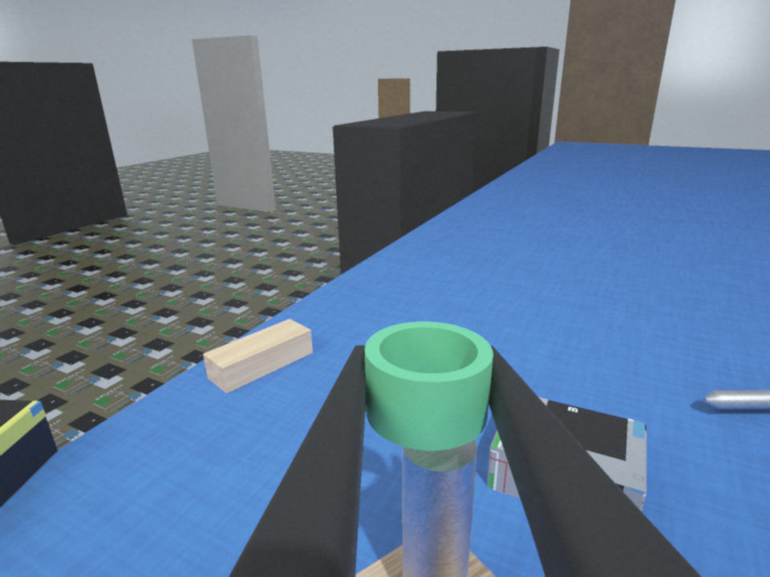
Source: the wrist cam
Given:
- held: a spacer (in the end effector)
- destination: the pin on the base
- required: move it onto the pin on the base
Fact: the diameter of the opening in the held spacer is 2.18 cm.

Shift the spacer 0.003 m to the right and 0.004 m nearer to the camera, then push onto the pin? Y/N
No. That move goes the wrong way. Tilt the spacer's top 2° nearer to the camera, pivoting on its leading end. Shift the spacer 0.003 m to the right and 0.004 m further from the camera. Then push it straight on.
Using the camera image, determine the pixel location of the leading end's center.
(426, 411)
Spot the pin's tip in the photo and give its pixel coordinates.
(439, 444)
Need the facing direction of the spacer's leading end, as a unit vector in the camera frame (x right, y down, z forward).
[0.00, 0.93, 0.36]
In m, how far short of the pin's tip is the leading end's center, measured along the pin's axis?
0.013 m
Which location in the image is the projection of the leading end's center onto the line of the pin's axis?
(440, 402)
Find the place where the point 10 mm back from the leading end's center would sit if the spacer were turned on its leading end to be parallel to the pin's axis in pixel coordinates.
(426, 375)
